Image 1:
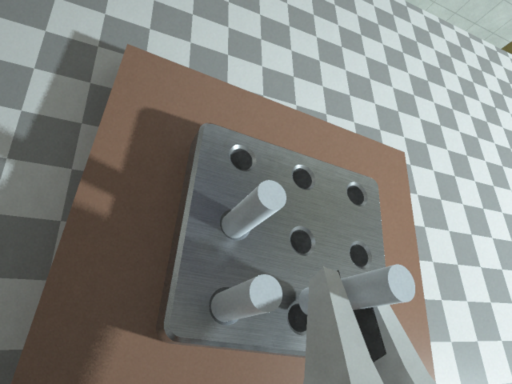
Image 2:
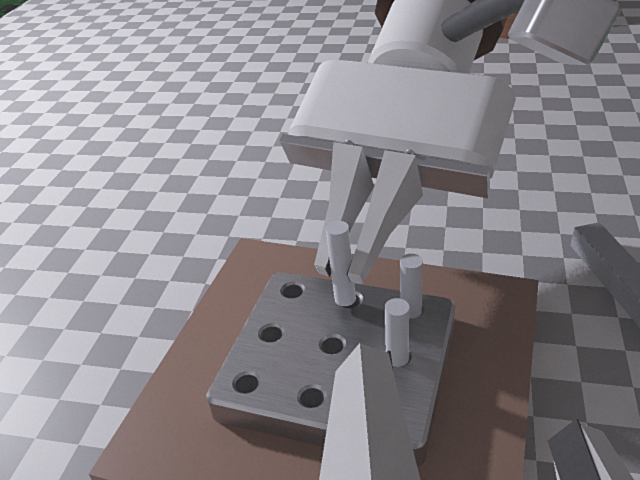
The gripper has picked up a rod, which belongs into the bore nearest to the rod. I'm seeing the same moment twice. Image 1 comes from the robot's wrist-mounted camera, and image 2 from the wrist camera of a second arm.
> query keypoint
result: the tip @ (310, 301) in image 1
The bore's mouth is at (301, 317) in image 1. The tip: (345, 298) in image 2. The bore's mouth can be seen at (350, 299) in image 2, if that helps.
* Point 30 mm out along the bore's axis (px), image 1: (349, 309)
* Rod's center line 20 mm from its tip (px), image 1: (343, 294)
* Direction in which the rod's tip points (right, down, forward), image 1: [-0.46, 0.37, 0.81]
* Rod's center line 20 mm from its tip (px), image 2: (341, 269)
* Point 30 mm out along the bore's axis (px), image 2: (347, 255)
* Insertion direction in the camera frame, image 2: [0.08, 0.79, 0.61]
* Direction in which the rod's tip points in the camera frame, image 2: [0.11, 0.79, 0.60]
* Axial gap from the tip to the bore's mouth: 5.3 mm
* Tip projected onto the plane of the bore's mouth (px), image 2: (345, 306)
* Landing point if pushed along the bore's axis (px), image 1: (303, 303)
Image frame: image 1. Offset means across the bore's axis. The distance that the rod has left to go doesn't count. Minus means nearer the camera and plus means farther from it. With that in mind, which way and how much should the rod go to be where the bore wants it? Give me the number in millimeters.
-2.3 mm
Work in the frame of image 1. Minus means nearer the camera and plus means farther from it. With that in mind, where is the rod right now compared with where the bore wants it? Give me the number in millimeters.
+2.3 mm
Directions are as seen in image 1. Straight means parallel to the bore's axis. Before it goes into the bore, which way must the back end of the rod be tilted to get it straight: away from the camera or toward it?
The back end must be tilted 2° toward the camera.
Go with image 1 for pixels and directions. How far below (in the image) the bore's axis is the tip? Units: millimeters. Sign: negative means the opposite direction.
-5.2
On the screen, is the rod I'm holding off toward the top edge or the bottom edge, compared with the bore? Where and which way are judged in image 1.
top
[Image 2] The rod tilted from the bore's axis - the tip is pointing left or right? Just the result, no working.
Right
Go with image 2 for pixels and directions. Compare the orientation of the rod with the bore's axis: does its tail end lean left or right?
Left
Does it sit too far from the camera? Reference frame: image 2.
No.
